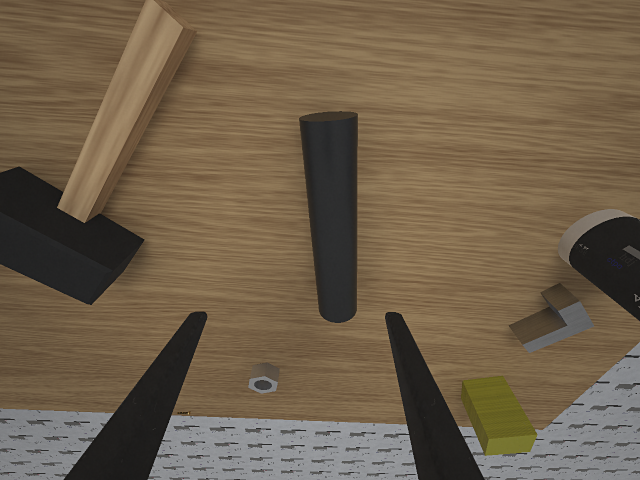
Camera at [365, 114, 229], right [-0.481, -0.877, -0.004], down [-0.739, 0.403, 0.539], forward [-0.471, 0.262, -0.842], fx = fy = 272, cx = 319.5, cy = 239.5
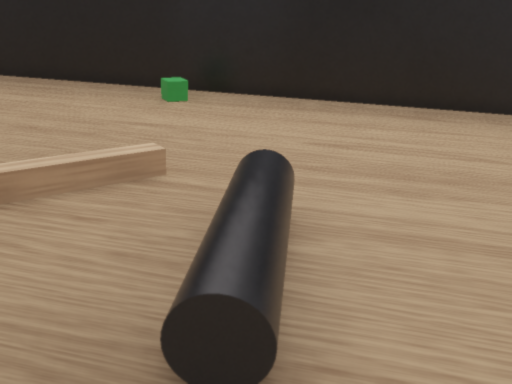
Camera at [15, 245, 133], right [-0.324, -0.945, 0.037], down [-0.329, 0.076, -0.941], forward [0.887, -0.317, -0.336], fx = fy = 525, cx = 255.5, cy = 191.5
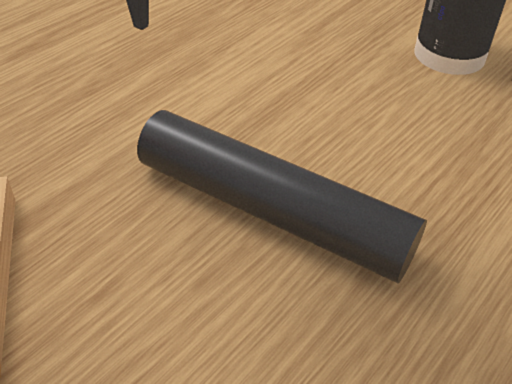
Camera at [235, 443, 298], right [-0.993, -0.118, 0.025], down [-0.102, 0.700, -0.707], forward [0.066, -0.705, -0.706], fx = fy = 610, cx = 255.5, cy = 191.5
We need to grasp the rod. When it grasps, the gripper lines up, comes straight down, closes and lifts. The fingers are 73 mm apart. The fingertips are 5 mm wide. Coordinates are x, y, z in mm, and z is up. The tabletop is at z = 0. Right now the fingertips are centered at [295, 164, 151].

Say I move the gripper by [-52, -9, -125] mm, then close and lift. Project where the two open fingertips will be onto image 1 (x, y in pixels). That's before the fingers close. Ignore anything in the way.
[305, 237] and [388, 237]

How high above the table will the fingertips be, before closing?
26 mm

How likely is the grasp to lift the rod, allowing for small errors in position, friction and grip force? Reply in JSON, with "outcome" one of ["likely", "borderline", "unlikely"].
{"outcome": "likely"}
